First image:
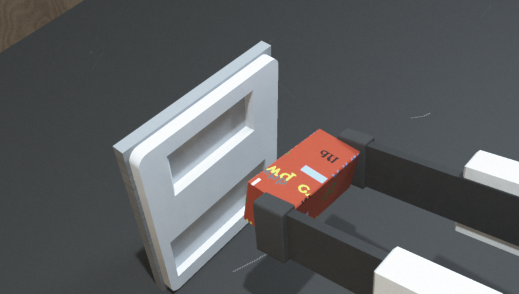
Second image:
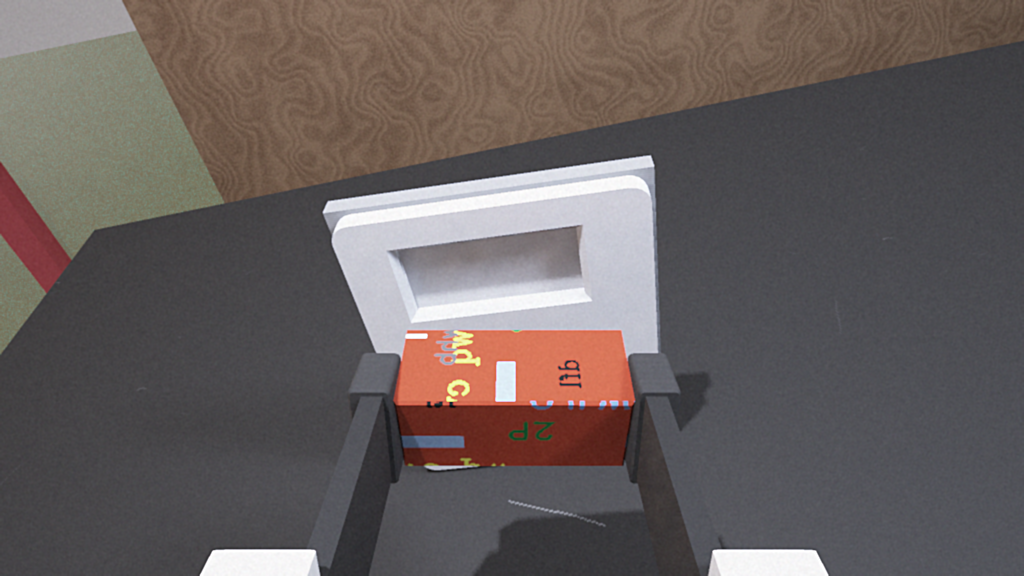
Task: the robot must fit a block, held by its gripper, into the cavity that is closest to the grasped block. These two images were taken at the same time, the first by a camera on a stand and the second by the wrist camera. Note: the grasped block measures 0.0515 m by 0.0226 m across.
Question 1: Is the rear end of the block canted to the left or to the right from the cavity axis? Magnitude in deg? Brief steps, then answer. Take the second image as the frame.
Leading end at (514, 361)
20 mm back along its center line: (514, 424)
If it were straight, that would be at (513, 424)
The difference has a component of 0.4 px to the right
At about 4.39 px/mm, that's 0.4 / 4.39 = 0.1 mm
Its rear end leans asin(0.1 / 20) = 0° that way
So: 0°

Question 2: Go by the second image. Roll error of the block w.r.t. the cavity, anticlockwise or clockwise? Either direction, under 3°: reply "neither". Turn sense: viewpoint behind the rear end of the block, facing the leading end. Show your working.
Across its leading end, its midline runs from (414, 361) to (614, 361)
Matched to the cavity, that would run from (417, 372) to (614, 349)
So it's rolled about 9° clockwise
So: Clockwise

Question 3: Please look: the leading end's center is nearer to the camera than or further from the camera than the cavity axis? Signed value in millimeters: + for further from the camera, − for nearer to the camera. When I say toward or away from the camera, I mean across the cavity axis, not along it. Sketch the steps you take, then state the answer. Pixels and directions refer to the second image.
The second image: leading end at (514, 361), cavity at (492, 276)
The first image: leading end at (282, 171), cavity at (214, 142)
Let g be the gap along the axis, d the offset away from the second image's camera, and s the offset to the right in the second image
s ≈ 6.8 mm
In the second image it looks 21.1 mm out along the axis: 0.61 g + 0.79 d - 0.02 s = 21.1
In the first image it looks 33.0 mm out along the axis: 0.86 g + 0.37 d + 0.36 s = 33.0
Solving: g = 35.9 mm, d = -0.8 mm
So: -0.8
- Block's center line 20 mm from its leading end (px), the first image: (317, 194)
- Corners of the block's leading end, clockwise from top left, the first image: (247, 181), (317, 129), (310, 163), (243, 216)
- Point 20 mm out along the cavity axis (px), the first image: (245, 162)
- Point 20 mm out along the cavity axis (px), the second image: (489, 321)
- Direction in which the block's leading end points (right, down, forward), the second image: [0.00, -0.62, 0.79]
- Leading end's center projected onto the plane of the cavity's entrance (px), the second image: (515, 274)
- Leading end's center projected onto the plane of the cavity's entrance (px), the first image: (224, 134)

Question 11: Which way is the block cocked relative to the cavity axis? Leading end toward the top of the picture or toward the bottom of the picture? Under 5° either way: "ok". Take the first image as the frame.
ok
